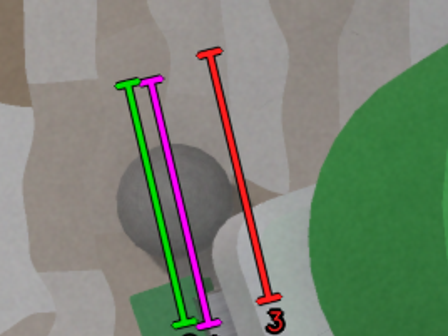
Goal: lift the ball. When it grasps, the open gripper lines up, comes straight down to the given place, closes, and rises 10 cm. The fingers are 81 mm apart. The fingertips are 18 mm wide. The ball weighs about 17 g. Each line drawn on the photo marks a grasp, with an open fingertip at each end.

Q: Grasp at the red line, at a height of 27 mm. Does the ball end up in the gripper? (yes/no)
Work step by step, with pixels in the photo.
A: Open fingertips: (209, 53) and (269, 299)
Way in: clear.
The fingers overlap it by 7 mm from their tips.
They meet a corner or a slope.
That's too steep for friction to hold.
Answer: no
